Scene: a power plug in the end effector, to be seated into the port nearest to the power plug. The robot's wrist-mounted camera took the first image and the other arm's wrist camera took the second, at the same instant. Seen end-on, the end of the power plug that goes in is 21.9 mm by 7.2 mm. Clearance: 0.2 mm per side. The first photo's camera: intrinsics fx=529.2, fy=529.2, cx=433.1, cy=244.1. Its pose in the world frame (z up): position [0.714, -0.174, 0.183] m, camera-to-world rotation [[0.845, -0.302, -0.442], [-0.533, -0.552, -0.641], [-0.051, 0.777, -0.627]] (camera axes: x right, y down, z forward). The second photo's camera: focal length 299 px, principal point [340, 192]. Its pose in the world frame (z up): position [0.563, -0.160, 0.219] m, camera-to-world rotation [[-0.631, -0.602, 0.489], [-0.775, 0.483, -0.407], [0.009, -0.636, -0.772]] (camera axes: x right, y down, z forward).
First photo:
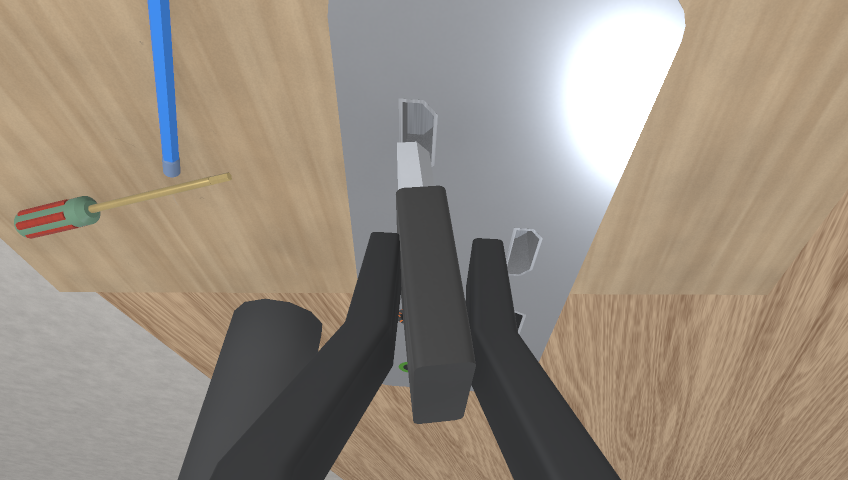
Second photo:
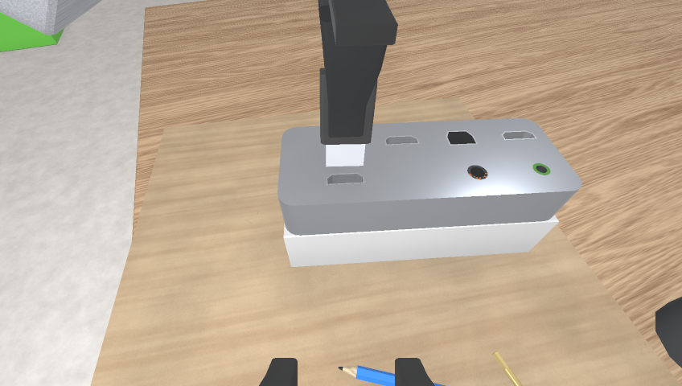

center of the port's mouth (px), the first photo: [417, 139]
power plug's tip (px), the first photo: [412, 176]
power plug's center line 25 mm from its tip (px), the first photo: [424, 263]
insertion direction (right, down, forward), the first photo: [0.05, -0.78, 0.63]
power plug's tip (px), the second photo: [344, 163]
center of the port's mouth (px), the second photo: [345, 178]
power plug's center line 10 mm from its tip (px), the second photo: [344, 148]
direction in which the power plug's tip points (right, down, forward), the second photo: [-0.03, 0.76, 0.65]
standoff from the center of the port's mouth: 14.0 mm
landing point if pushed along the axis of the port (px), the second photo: [343, 178]
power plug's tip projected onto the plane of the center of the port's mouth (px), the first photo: [417, 137]

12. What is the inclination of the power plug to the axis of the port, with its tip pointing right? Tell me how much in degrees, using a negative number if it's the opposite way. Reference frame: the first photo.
-10

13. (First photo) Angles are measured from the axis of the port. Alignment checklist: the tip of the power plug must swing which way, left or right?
right

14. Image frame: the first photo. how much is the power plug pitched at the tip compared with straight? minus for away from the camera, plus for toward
+2°

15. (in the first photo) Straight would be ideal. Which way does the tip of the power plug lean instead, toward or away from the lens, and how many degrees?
Toward the lens, 2°

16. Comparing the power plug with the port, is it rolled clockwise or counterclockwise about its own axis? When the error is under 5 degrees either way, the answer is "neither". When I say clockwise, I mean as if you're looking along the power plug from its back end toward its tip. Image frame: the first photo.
neither

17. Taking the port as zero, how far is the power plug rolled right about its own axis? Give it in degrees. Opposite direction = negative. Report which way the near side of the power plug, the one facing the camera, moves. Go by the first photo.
-1

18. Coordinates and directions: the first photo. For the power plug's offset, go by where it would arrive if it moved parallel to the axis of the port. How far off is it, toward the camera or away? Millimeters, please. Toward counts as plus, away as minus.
+0.8 mm

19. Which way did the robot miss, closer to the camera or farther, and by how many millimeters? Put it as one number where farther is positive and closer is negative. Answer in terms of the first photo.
-0.8 mm
